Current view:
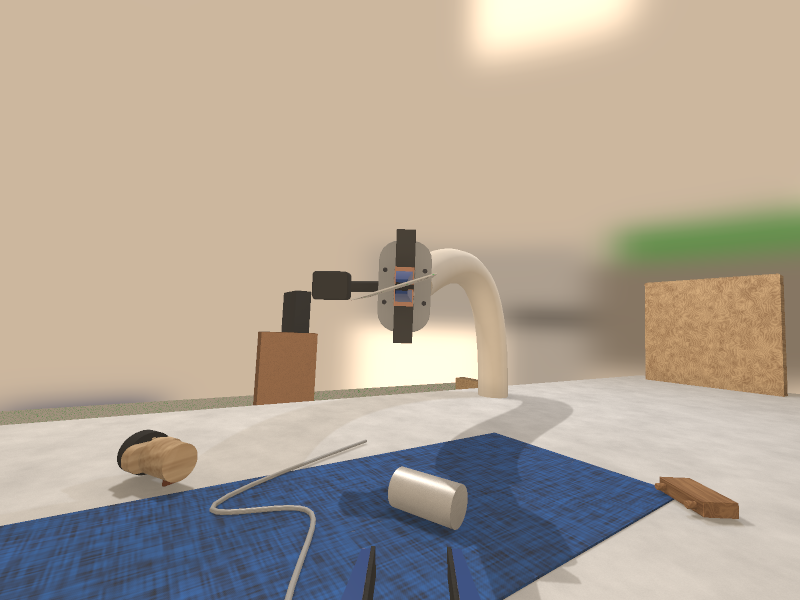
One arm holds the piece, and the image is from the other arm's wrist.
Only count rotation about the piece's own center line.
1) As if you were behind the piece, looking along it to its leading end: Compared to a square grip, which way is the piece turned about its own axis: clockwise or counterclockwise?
Clockwise
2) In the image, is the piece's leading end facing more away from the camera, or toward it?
Toward
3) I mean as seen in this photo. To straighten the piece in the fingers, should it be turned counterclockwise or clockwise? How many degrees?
Clockwise, 19.1 degrees
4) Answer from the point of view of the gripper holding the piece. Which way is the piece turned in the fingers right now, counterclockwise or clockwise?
Clockwise
